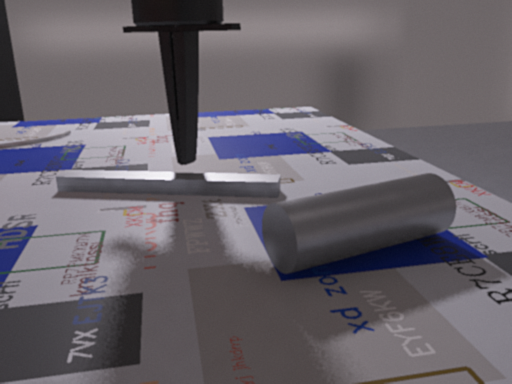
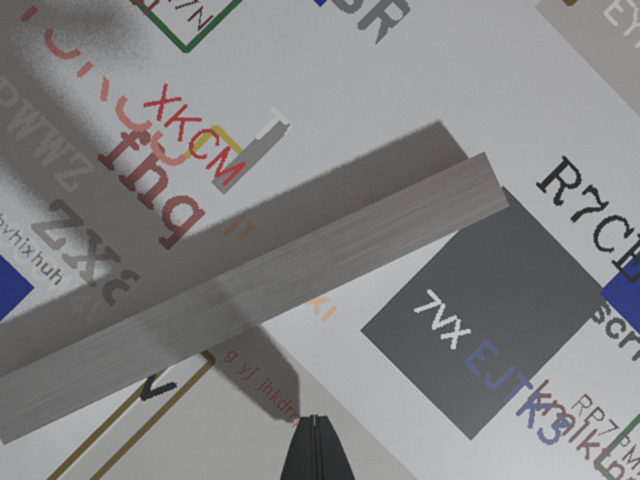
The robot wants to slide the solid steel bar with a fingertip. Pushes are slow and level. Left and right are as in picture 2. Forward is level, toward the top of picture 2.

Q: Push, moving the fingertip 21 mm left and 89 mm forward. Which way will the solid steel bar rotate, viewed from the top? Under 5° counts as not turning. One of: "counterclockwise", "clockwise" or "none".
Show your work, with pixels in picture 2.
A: The push goes from (314, 437) to (257, 194).
In picture 2, it goes mostly up.
The center of mass is at (251, 293).
The push's line passes right of the center of mass.
Pushing up, right of the center of mass, turns it counterclockwise.
Answer: counterclockwise
